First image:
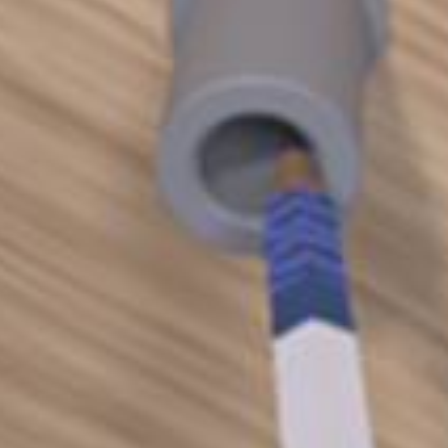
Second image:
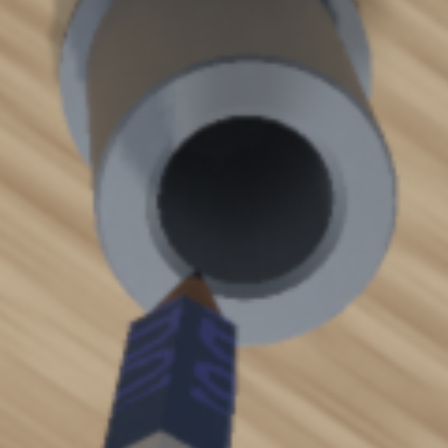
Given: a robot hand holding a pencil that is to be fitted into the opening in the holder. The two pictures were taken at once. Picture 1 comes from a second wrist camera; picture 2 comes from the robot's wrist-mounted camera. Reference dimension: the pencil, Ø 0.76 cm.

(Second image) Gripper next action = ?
Swing the pencil's tail end 6° right, pivoting on its leading end. Shift the pencil 0.42 cm right and 0.35 cm to the near side. Then guide it straight in.
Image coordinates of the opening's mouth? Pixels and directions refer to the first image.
(257,171)
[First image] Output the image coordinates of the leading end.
(289,142)
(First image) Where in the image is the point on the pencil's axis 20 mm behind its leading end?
(302,249)
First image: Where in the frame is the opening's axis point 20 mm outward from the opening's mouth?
(244,281)
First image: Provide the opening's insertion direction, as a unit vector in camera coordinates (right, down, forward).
[0.00, -0.51, 0.86]
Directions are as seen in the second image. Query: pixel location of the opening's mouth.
(246,204)
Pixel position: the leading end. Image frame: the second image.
(195,275)
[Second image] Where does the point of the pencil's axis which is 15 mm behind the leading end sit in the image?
(183,354)
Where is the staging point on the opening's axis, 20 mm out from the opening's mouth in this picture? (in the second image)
(269,300)
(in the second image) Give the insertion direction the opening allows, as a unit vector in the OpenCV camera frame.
[-0.01, -0.26, 0.97]
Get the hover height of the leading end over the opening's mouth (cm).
0.21
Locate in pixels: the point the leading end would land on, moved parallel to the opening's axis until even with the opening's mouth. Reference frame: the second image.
(194,266)
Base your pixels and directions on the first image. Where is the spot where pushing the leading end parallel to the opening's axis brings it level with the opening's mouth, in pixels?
(290,131)
